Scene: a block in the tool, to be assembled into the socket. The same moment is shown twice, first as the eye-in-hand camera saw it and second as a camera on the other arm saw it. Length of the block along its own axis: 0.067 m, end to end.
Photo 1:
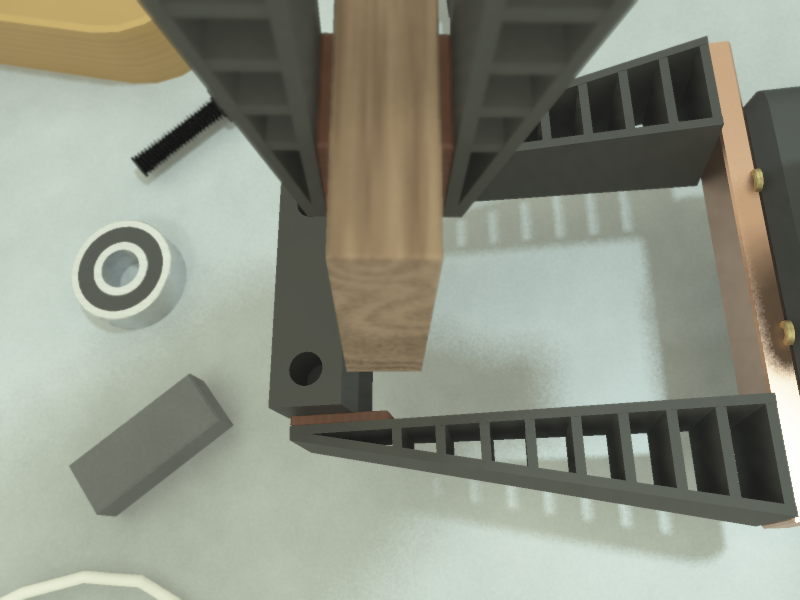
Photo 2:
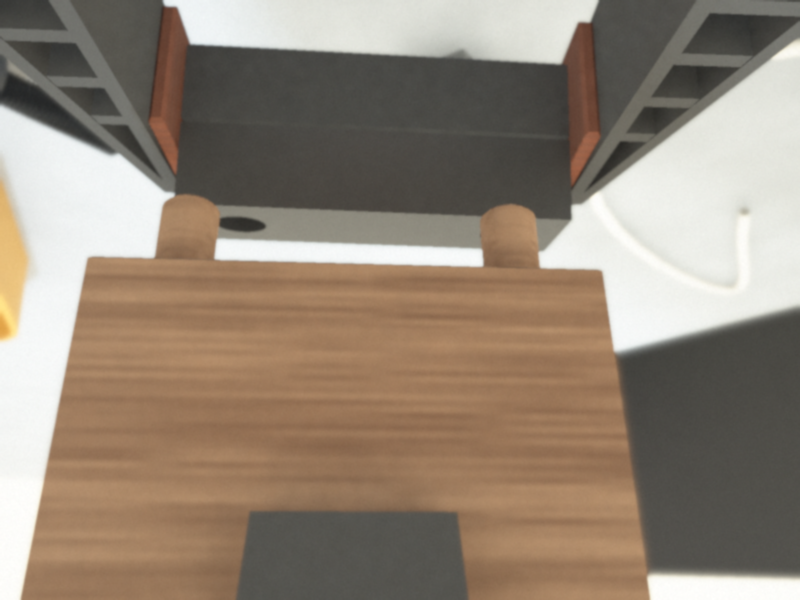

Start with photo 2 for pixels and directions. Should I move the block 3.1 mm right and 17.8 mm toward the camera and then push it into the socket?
Not yet. That move goes the wrong way. Swing the block's back end 15 degrees away from the camera, pivoting on its leading end. Move the block 3.1 mm right and 17.8 mm away from the camera. Then guide it straight in.

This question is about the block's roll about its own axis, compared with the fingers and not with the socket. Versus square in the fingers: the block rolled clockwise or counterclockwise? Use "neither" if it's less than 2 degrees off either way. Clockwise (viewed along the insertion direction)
neither
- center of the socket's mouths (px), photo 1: (309, 282)
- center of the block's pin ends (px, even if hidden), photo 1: (384, 254)
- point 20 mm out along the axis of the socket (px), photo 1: (273, 246)
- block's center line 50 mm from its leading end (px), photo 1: (385, 124)
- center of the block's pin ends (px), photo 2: (351, 212)
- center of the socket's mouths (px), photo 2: (374, 229)
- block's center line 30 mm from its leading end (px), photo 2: (346, 451)
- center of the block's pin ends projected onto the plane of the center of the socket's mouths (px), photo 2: (352, 184)
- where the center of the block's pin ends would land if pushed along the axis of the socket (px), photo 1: (389, 260)

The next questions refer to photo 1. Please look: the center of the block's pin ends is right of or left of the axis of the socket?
right

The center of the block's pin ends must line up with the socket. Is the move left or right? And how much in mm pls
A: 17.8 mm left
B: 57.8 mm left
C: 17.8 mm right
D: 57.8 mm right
A
